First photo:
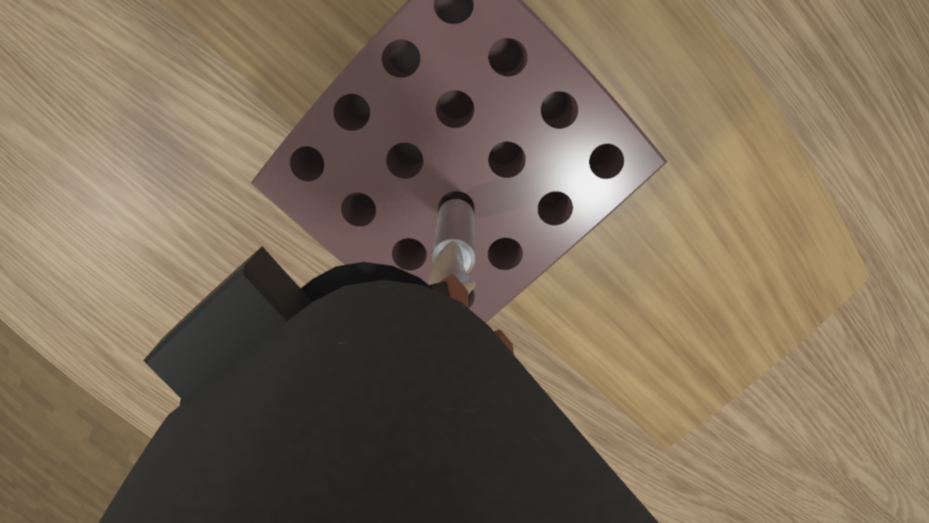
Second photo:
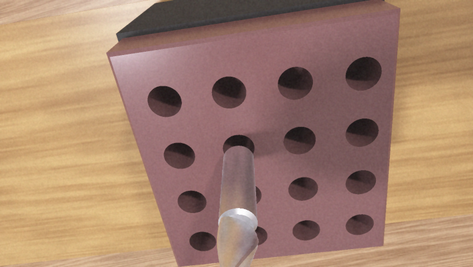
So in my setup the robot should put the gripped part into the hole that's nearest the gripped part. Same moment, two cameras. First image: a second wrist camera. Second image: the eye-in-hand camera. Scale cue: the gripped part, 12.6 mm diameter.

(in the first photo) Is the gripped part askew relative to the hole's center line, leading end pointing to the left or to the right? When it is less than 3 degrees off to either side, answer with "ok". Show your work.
Leading end at (456, 214)
30 mm back along its center line: (454, 247)
If it were straight, that would be at (453, 246)
The difference has a component of 0.5 px to the right
At about 3.25 px/mm, that's 0.5 / 3.25 = 0.2 mm
Its tail end leans asin(0.2 / 30) = 0° that way
=> ok
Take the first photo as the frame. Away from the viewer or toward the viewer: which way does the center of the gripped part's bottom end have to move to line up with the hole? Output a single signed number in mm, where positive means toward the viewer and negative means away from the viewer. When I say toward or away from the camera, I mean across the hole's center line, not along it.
0.0
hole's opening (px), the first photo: (456, 208)
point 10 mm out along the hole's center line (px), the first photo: (455, 217)
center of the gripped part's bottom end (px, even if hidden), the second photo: (238, 157)
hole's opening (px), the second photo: (238, 148)
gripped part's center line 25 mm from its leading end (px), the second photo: (238, 195)
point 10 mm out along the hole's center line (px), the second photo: (238, 161)
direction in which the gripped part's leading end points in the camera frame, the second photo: [0.01, -0.49, 0.87]
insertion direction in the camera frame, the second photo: [0.00, -0.49, 0.87]
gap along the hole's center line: 6.9 mm
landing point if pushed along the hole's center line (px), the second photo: (238, 148)
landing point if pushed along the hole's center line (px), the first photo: (456, 208)
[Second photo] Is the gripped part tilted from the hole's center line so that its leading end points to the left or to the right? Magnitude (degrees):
0 degrees
